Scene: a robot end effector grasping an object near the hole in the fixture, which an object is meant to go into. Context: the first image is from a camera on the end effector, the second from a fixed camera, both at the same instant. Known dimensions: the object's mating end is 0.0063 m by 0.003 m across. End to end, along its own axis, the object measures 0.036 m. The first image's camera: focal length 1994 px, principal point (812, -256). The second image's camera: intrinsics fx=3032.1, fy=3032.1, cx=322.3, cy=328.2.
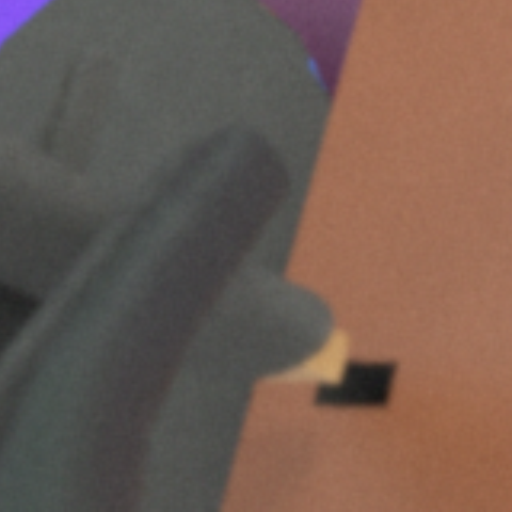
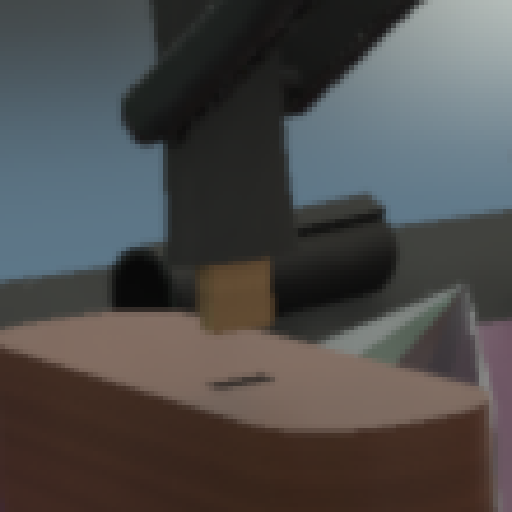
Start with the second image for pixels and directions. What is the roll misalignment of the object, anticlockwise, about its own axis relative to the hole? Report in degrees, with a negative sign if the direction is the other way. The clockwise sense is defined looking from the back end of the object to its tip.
0
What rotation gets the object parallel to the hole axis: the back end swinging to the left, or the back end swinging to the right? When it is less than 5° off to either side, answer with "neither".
neither
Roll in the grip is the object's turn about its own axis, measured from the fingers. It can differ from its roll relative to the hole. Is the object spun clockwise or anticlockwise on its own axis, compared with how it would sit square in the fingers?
clockwise
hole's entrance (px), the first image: (355, 384)
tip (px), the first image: (310, 361)
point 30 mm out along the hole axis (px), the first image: (52, 236)
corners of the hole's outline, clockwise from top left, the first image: (323, 360), (398, 361), (387, 408), (311, 406)
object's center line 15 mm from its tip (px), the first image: (164, 289)
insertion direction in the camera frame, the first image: [0.42, 0.53, 0.74]
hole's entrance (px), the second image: (240, 382)
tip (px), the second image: (236, 329)
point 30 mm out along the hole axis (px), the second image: (220, 68)
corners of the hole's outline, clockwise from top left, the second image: (202, 384), (262, 374), (278, 379), (218, 389)
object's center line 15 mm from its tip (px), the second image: (226, 172)
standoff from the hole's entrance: 5.1 mm
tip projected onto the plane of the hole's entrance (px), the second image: (240, 381)
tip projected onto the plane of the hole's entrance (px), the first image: (355, 383)
